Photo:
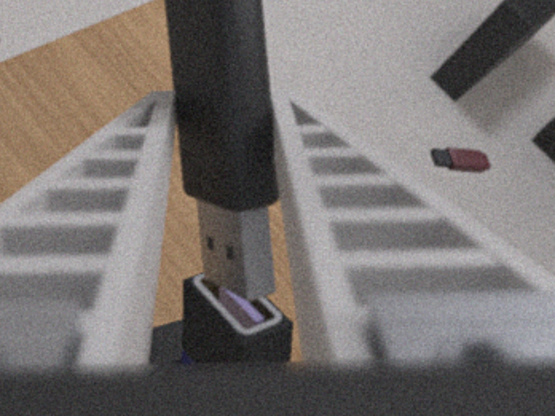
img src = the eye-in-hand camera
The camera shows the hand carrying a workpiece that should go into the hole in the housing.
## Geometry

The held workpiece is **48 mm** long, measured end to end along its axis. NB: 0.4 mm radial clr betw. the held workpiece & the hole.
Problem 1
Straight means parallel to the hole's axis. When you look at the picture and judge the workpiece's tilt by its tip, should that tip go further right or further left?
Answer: The tip should go further left.

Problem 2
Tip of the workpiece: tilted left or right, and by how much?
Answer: Right by 7.8°

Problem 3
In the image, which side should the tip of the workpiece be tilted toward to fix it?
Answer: Left

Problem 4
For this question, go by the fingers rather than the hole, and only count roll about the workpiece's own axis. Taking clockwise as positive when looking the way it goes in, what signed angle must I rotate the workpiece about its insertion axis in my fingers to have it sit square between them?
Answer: 29.3°

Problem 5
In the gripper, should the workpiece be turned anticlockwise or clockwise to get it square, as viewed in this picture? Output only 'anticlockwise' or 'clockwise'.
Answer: clockwise

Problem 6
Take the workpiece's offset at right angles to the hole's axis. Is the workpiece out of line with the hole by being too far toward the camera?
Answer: Yes

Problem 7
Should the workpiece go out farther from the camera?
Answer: Yes

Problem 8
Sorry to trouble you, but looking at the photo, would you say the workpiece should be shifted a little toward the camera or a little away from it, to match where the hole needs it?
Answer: away

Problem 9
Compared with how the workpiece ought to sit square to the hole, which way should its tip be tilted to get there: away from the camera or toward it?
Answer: Away from the camera

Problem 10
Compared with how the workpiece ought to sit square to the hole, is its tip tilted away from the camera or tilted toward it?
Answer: Toward it

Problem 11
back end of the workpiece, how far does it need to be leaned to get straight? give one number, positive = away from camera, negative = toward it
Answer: -16.4°
